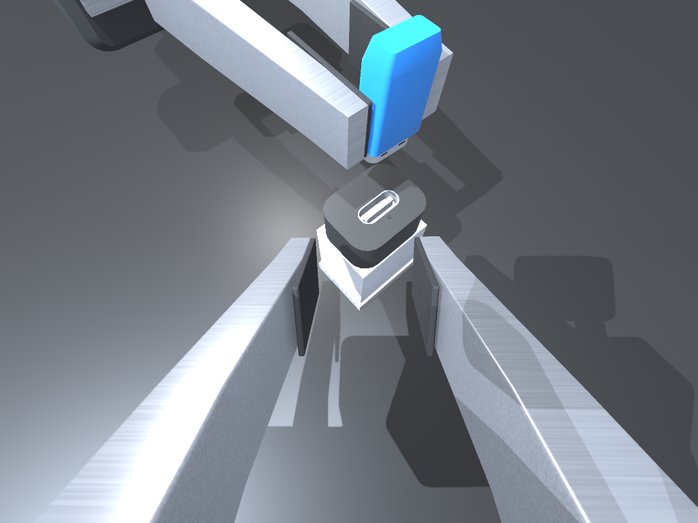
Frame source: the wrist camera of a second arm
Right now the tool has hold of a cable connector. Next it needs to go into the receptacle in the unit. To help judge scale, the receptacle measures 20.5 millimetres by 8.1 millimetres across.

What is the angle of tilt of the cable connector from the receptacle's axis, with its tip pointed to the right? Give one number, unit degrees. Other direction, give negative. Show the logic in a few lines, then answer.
Tip at (384, 147)
30 mm back along its center line: (398, 75)
If it were straight, that would be at (394, 79)
The difference has a component of 4.0 px to the right
At about 3.33 px/mm, that's 4.0 / 3.33 = 1.2 mm
Its rear end leans asin(1.2 / 30) = 2° that way, so its tip points to the left
=> -2
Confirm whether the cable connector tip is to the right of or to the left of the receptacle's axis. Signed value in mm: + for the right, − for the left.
-1.0
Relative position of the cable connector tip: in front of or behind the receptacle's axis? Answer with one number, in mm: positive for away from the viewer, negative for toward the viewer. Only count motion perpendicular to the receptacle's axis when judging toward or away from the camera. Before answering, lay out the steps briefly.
Tip at (384, 147), receptacle at (378, 206)
Gap along the axis ≈ 31.0 mm
Pushed straight in, it lands at (378, 194)
Its miss has a component of 12.0 px away from the viewer
Scale that way ≈ 1.89 px/mm
Offset = 12.0 / 1.89 = 6.3 mm
=> 6.3
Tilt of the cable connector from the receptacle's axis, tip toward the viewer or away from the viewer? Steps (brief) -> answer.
If it were straight, the cable connector would be seen about 41° from end-on
It's seen about 45° from end-on
Its rear end leans 45 - 41 = 4° away from the viewer, so its tip points toward the viewer
=> toward
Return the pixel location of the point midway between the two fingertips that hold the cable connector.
(398, 113)
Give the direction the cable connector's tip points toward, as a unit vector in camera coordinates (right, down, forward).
[-0.06, 0.45, 0.89]
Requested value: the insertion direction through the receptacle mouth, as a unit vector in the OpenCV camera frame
[-0.01, 0.39, 0.92]
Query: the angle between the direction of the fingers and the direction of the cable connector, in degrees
89
